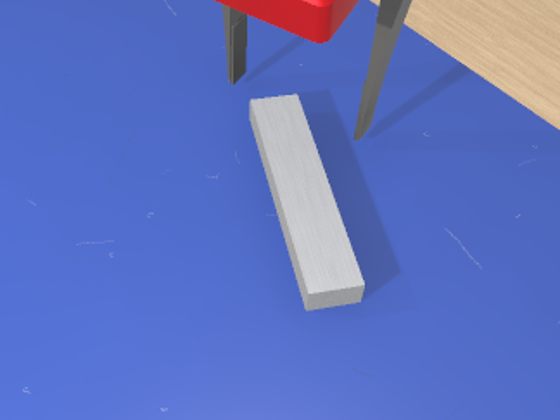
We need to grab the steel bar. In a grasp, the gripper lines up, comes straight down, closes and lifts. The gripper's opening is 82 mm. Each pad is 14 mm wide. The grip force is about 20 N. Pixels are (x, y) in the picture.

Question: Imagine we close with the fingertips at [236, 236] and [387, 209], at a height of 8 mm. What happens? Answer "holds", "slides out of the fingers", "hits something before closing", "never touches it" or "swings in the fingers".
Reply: holds
